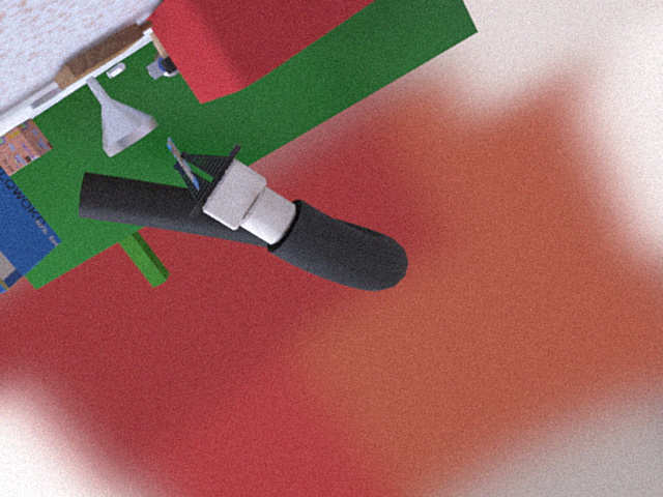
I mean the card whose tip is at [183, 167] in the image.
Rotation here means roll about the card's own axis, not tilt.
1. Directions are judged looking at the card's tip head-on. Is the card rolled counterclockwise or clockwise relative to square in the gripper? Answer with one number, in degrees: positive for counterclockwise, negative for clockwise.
-24
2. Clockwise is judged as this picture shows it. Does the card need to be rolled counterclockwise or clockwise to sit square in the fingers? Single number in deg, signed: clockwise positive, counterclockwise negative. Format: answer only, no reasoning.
-24
